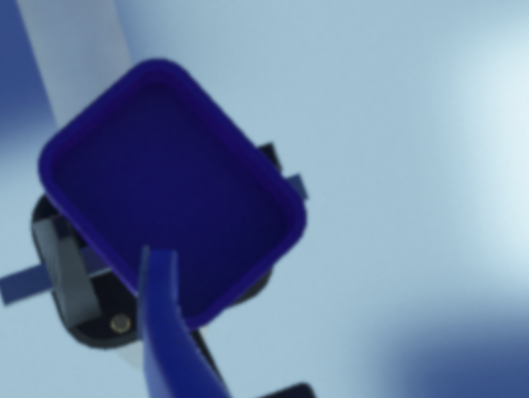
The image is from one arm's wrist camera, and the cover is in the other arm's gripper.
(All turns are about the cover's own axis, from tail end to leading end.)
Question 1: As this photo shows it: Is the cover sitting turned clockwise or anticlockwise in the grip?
anticlockwise
